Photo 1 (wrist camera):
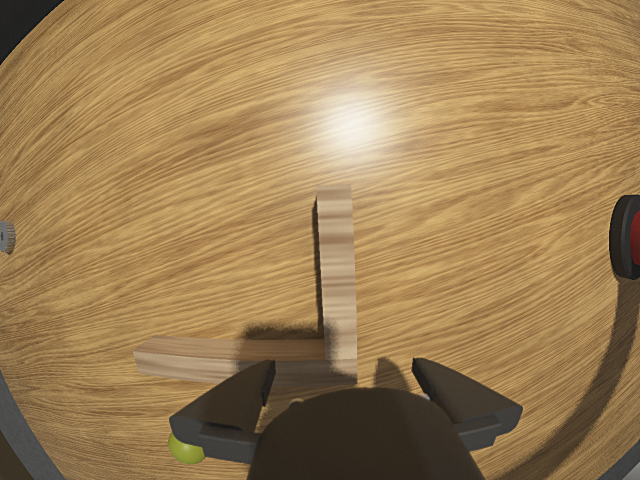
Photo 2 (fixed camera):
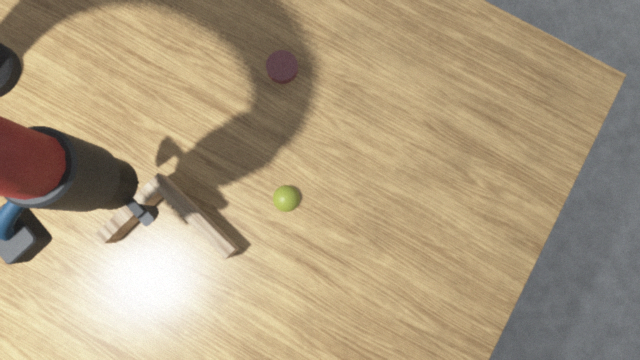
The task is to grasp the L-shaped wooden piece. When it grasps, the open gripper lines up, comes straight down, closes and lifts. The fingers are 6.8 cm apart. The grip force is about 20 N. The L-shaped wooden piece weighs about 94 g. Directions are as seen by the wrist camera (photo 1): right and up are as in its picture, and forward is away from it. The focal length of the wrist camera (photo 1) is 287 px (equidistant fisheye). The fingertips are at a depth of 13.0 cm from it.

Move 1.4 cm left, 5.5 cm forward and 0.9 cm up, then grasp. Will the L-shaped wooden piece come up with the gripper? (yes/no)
yes

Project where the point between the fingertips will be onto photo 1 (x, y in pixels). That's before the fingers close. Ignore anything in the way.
[317, 319]

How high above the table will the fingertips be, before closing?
0.7 cm
